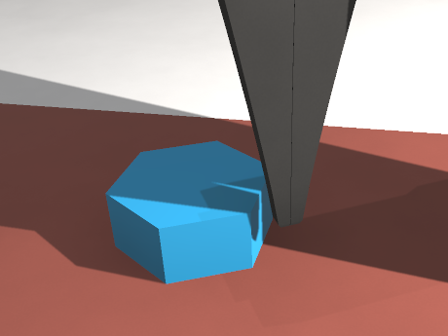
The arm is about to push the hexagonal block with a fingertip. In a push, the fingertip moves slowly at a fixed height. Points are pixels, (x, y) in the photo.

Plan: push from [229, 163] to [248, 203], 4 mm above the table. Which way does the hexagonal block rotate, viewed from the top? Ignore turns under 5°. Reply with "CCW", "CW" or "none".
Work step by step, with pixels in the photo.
In the photo, it goes mostly down.
The center of mass is at [193, 206]. Projected to the push's height, it's at [195, 224].
The push's line passes right of the center of mass.
Pushing down, right of the center of mass, turns it clockwise.
Answer: CW
